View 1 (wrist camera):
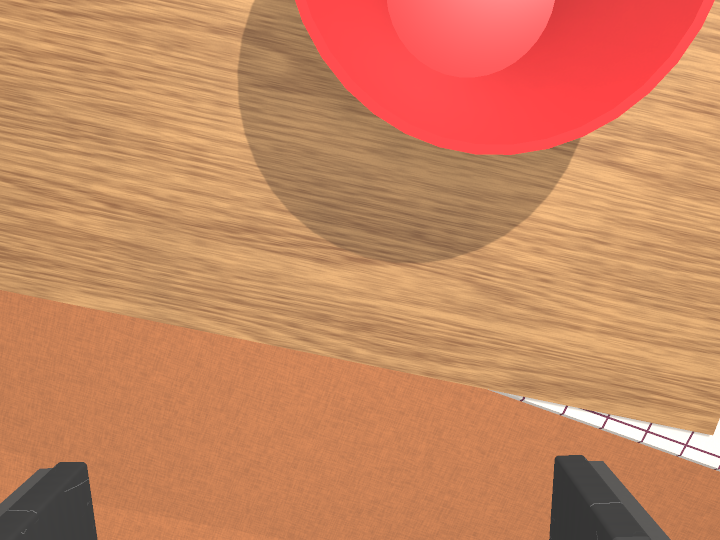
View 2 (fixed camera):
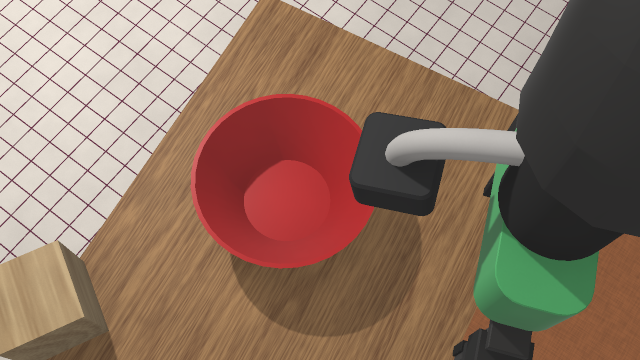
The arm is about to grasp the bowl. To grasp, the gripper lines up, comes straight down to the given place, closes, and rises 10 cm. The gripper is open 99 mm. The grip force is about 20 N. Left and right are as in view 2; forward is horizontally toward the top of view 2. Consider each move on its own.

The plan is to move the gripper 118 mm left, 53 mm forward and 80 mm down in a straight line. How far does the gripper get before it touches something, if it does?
All the way

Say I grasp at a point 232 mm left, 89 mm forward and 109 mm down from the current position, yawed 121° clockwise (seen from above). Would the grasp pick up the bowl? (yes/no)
no

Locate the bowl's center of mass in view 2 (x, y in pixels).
(286, 190)
